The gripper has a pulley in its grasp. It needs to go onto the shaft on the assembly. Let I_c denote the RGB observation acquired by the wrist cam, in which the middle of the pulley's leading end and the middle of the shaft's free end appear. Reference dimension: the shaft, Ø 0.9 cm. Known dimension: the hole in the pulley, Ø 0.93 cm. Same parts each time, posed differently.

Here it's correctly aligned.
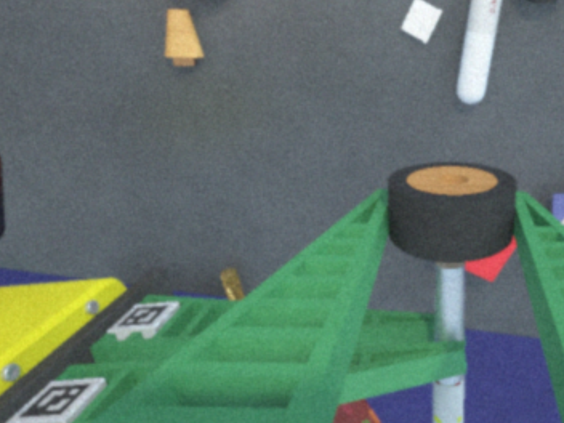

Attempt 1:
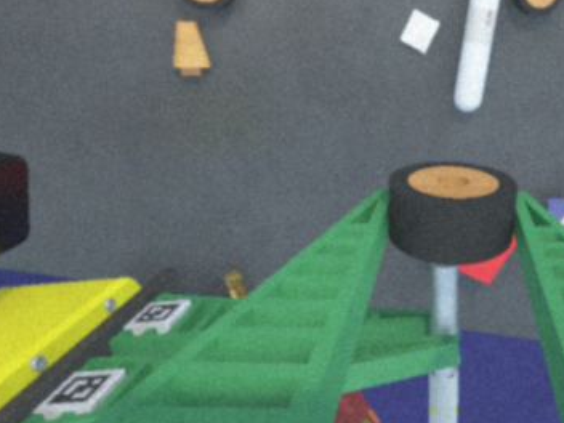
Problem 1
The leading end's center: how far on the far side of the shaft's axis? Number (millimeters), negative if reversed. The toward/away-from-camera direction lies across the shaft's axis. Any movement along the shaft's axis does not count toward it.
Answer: -11
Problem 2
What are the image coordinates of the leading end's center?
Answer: (450, 236)

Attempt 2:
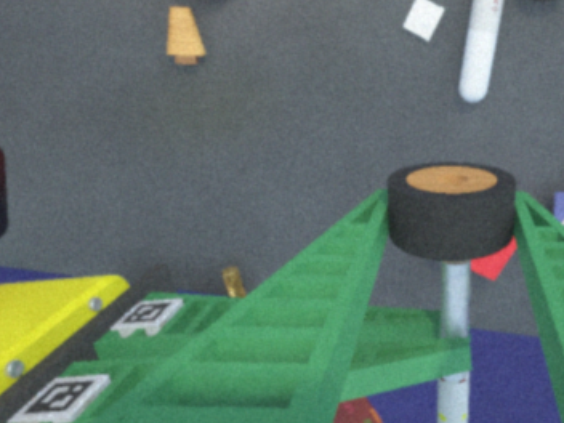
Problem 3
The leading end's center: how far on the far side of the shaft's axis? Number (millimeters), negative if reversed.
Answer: 0
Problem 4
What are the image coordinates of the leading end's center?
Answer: (451, 235)

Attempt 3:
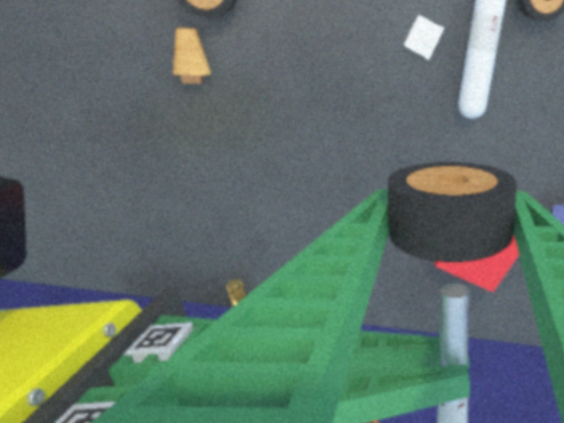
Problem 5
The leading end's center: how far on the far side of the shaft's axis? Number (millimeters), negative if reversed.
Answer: -3
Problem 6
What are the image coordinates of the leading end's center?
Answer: (451, 235)

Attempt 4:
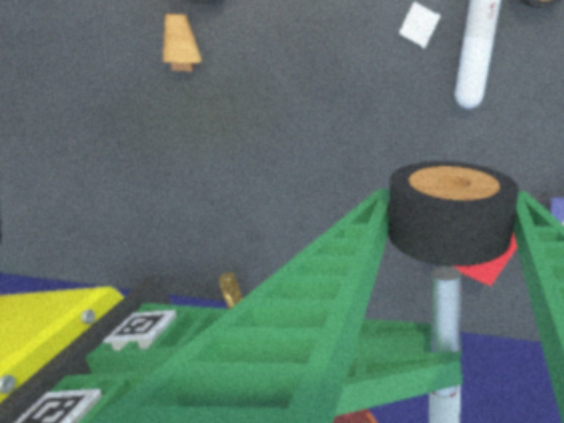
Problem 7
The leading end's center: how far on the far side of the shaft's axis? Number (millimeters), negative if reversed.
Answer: 1
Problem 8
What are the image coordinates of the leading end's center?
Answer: (449, 236)

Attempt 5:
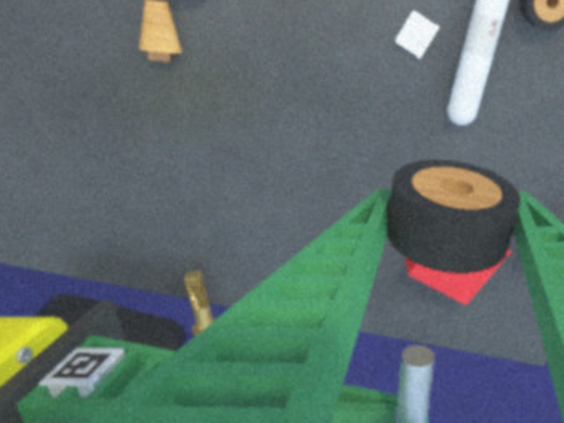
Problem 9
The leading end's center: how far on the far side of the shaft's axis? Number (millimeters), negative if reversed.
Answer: 21
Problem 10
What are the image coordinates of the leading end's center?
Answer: (447, 238)

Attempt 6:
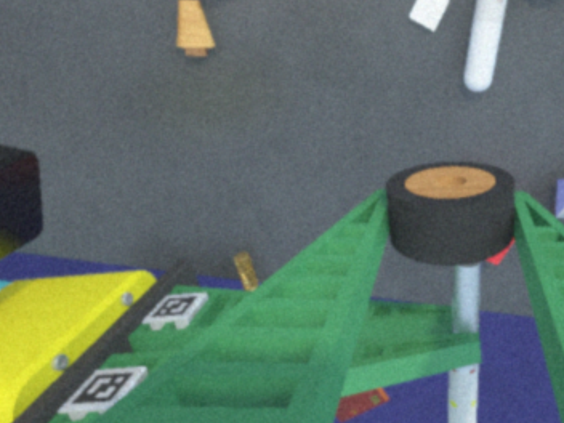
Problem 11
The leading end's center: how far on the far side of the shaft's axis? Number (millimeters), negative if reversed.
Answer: -8
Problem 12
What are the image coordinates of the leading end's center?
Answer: (452, 236)

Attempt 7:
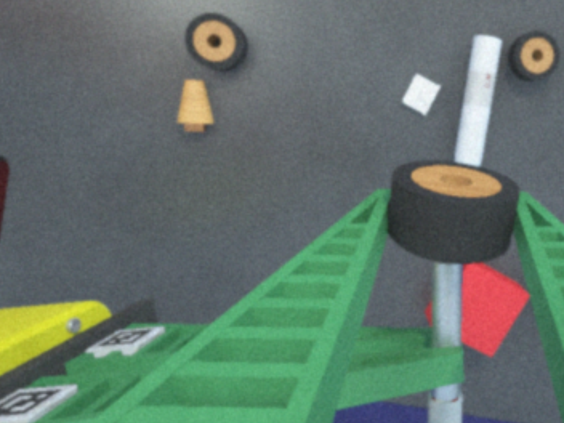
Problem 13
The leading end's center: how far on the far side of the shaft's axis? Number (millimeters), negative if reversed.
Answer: 0
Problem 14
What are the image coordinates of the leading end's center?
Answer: (448, 235)
